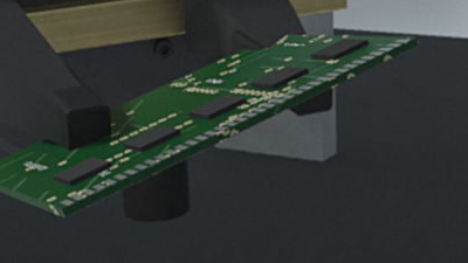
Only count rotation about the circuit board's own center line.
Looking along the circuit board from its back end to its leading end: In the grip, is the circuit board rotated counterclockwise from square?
No
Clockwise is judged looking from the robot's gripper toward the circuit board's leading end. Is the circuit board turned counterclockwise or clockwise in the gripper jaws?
Clockwise
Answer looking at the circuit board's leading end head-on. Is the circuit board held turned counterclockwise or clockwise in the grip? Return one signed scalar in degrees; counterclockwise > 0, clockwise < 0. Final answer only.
+14
